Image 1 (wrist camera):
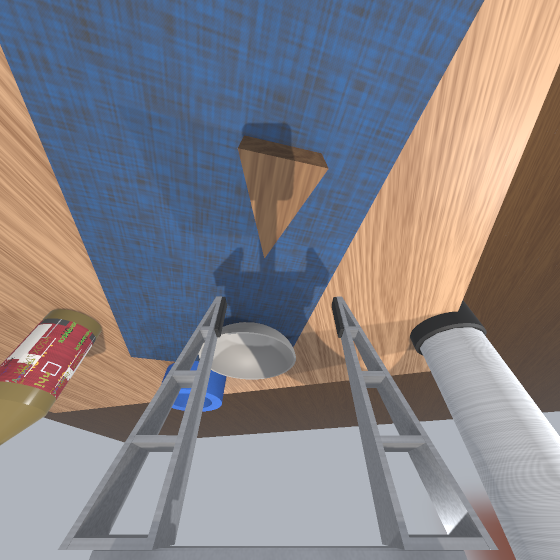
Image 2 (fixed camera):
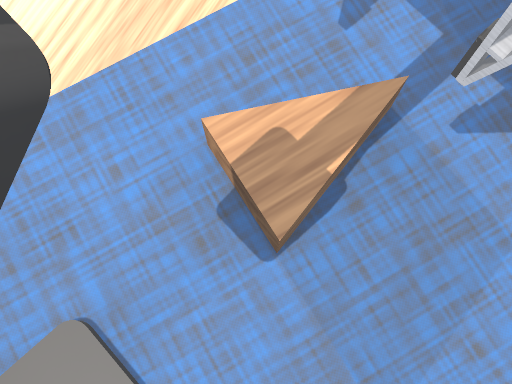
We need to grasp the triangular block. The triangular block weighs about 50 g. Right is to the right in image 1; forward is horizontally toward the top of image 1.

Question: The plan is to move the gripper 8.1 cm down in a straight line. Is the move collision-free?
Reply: Yes
